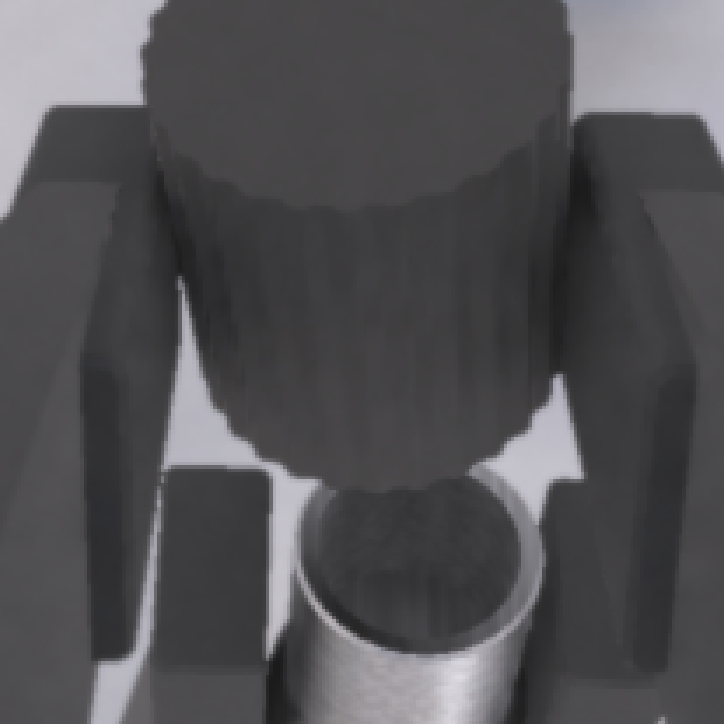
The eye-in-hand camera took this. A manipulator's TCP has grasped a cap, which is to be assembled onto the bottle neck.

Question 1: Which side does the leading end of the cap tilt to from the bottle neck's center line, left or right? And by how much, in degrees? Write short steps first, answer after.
Leading end at (381, 338)
20 mm back along its center line: (363, 139)
If it were straight, that would be at (403, 140)
The difference has a component of 40.3 px left
At about 16.57 px/mm, that's 40.3 / 16.57 = 2.4 mm
Its rear end leans asin(2.4 / 20) = 7° that way, so its leading end points right
Answer: Right, 7°

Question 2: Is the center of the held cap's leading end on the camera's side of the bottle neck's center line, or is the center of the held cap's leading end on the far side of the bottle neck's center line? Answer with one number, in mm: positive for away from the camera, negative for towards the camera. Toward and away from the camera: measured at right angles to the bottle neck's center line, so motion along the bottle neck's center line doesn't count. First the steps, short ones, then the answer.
Leading end at (381, 338), bottle neck at (418, 546)
Gap along the axis ≈ 18.4 mm
Pushed straight on, it lands at (364, 483)
Its miss has a component of 54.5 px away from the camera
Scale that way ≈ 11.49 px/mm
Offset = 54.5 / 11.49 = 4.7 mm
Answer: 4.7

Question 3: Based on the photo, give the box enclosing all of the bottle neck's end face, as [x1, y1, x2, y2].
[294, 442, 543, 659]

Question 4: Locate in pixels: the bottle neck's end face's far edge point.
(431, 443)

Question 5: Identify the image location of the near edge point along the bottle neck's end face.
(404, 658)

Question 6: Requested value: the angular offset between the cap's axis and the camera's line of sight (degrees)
37°

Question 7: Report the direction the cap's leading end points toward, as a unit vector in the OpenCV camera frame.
[0.09, 0.63, 0.77]

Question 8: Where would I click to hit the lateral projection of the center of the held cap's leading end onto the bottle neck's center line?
(441, 404)
